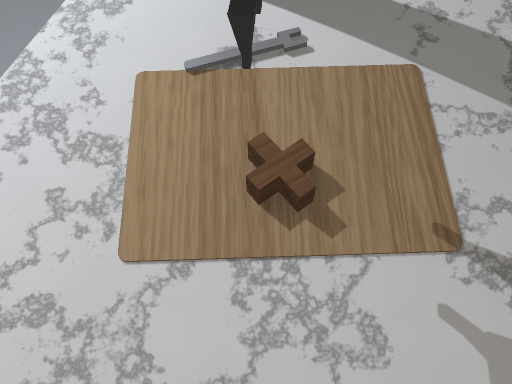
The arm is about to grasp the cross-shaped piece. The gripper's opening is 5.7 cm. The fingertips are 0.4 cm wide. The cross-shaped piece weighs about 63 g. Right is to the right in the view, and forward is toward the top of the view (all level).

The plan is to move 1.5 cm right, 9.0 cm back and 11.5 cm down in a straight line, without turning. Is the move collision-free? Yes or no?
Yes
